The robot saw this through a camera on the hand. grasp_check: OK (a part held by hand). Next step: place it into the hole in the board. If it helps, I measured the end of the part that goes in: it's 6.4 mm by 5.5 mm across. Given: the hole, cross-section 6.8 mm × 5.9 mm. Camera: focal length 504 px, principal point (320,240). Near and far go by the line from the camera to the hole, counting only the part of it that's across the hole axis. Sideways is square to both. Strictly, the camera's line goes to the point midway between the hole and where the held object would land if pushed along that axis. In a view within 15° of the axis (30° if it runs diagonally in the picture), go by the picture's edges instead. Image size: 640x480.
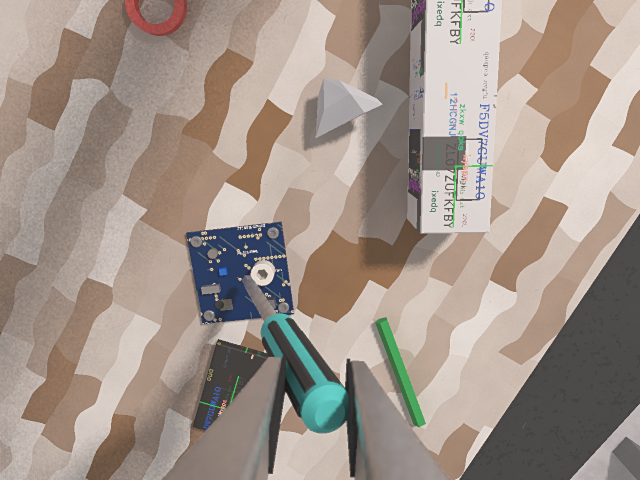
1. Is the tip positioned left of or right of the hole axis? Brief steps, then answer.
Tip at (247,280), hole at (261,275)
Gap along the axis ≈ 9.3 mm
Pushed straight in, it lands at (249,275)
Its miss has a component of 10.7 px left
Scale that way ≈ 1.75 px/mm
Offset = 10.7 / 1.75 = 6.1 mm
Answer: Left

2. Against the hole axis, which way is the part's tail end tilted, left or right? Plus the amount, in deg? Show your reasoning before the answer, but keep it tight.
Tip at (247,280)
50 mm back along its center line: (263,307)
If it were straight, that would be at (230,312)
The difference has a component of 27.7 px right
At about 2.18 px/mm, that's 27.7 / 2.18 = 12.7 mm
Its tail end leans asin(12.7 / 50) = 15° that way, so its tip points left
Answer: 15° right

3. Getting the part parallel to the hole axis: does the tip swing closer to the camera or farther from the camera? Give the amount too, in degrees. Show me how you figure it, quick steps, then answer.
Tip at (247,280)
50 mm back along its center line: (263,307)
If it were straight, that would be at (230,312)
The difference has a component of 16.7 px closer to the camera
At about 2.05 px/mm, that's 16.7 / 2.05 = 8.1 mm
Its tail end leans asin(8.1 / 50) = 9° that way, so its tip points farther from the camera
Answer: 9° closer

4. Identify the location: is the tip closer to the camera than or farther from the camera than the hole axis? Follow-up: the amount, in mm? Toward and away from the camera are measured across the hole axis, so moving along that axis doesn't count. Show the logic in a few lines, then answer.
Tip at (247,280), hole at (261,275)
Gap along the axis ≈ 9.3 mm
Pushed straight in, it lands at (249,275)
Its miss has a component of 5.5 px farther from the camera
Scale that way ≈ 1.67 px/mm
Offset = 5.5 / 1.67 = 3.3 mm
Answer: 3.3 mm farther
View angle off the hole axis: 18°
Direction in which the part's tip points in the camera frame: [-0.29, -0.17, 0.94]
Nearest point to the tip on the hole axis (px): (259,279)
